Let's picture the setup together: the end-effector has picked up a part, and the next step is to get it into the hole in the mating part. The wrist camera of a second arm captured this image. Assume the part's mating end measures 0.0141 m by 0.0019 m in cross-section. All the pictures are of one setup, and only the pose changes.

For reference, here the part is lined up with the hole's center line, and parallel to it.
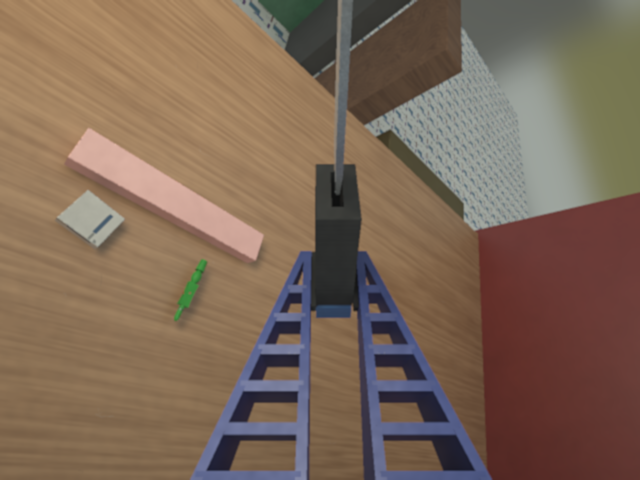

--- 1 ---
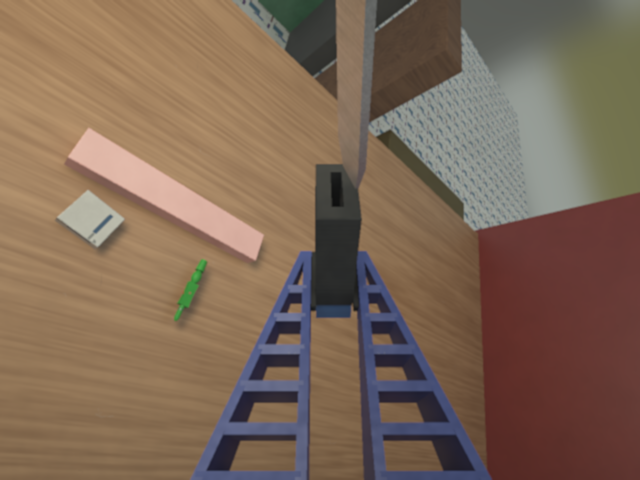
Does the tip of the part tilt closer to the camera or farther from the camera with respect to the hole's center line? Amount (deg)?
6° farther
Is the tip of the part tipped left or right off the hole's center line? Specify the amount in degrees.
2° right

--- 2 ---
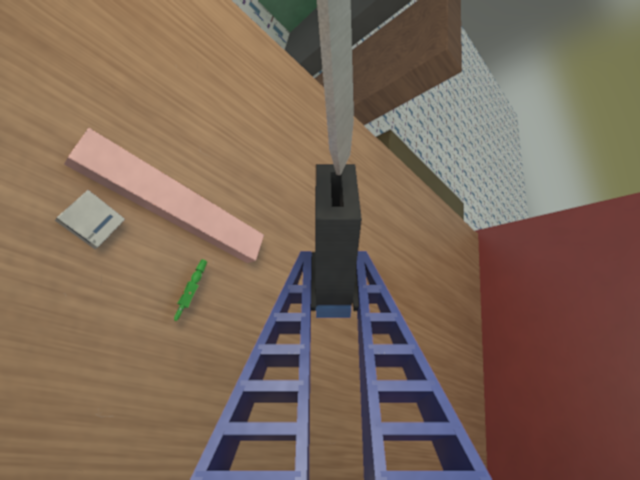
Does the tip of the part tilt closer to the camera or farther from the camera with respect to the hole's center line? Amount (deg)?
2° closer
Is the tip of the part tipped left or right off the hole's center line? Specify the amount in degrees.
5° right
